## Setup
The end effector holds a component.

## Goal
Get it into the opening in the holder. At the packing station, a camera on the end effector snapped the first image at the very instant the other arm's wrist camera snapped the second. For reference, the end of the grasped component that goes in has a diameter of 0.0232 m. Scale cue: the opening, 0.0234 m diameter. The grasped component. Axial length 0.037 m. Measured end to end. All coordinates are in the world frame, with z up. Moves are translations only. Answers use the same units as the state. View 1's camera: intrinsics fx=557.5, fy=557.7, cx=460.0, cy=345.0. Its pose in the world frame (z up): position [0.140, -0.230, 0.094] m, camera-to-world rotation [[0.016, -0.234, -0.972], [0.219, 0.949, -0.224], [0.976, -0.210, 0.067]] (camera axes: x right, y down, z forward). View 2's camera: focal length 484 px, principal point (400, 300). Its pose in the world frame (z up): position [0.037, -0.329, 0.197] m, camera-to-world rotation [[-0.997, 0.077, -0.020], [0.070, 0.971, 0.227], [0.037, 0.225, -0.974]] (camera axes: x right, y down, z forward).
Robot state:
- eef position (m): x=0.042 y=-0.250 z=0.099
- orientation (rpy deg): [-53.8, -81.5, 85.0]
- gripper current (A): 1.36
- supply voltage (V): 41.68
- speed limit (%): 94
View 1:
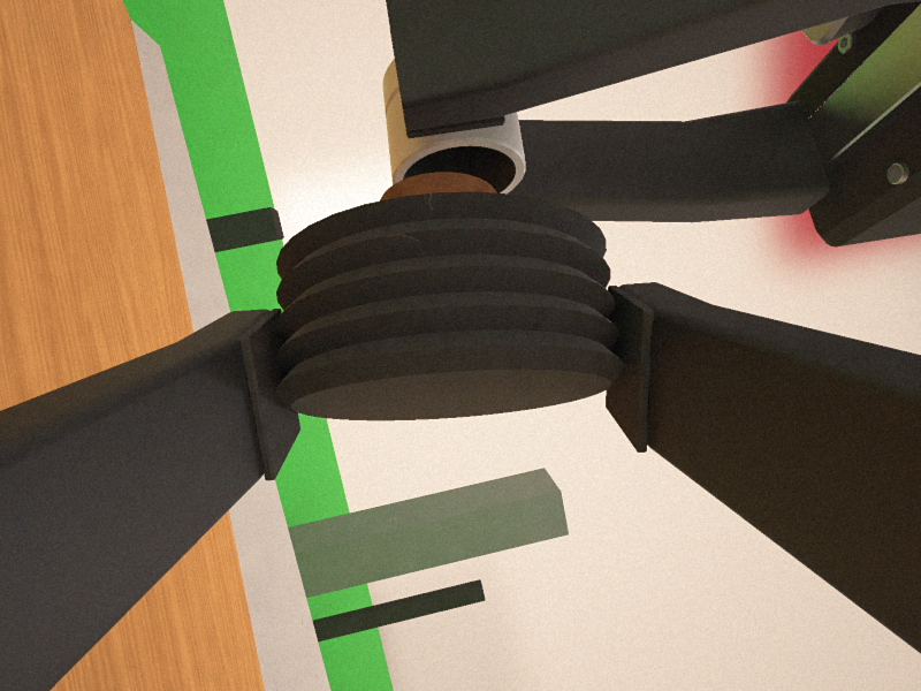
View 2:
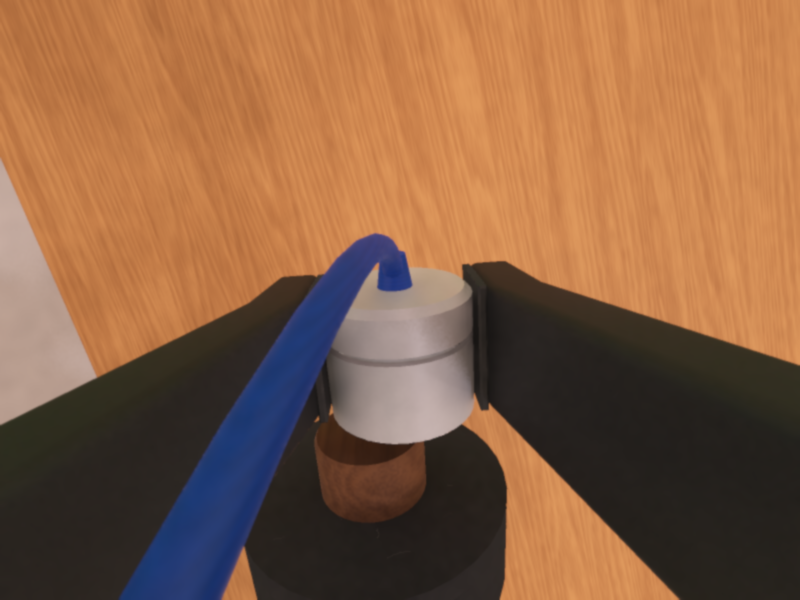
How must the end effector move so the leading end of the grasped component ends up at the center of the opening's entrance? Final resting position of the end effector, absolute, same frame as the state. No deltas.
x=0.034 y=-0.258 z=0.105

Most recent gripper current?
1.36 A
